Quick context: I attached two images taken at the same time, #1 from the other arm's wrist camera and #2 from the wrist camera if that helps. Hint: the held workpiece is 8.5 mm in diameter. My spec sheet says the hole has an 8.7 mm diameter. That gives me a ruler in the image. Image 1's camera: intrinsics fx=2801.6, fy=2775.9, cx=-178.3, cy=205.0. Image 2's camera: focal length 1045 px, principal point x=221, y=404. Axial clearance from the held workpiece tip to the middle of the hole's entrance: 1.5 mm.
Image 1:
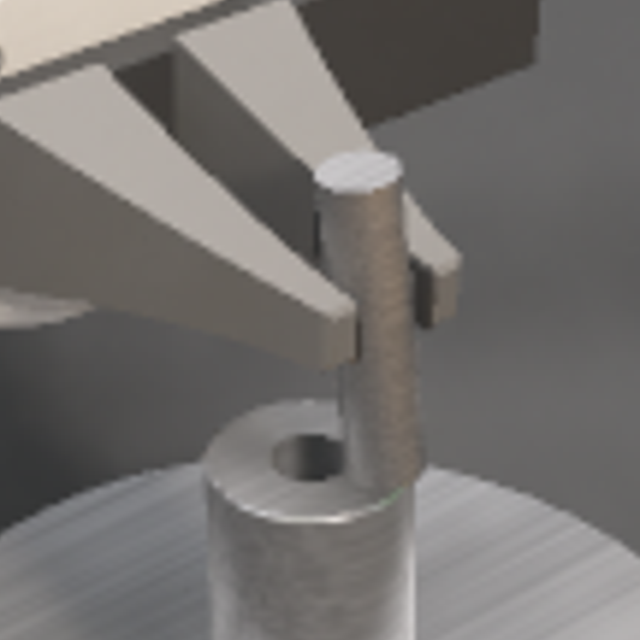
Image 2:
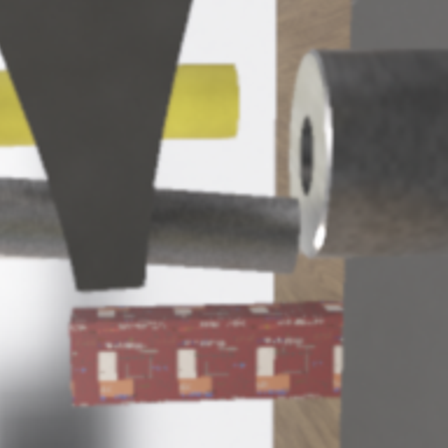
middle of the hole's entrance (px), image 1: x=309, y=457
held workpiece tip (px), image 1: x=385, y=466
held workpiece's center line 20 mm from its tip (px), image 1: x=370, y=306
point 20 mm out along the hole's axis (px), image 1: x=307, y=302
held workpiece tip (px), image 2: x=293, y=236
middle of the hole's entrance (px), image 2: x=306, y=156
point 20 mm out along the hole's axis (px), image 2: x=124, y=157
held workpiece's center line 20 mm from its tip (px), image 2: x=113, y=223
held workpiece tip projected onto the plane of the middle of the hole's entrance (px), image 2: x=306, y=236
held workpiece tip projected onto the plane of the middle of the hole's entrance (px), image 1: x=385, y=477

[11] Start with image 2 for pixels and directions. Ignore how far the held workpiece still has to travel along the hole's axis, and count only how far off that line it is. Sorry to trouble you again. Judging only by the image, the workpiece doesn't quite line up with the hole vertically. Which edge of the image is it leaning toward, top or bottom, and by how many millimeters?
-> Bottom, 8.7 mm

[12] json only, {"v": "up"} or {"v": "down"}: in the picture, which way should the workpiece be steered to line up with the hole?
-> {"v": "up"}

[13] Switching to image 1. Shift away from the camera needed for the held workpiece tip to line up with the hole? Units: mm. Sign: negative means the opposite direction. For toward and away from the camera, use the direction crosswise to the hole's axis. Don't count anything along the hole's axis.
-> 3.5
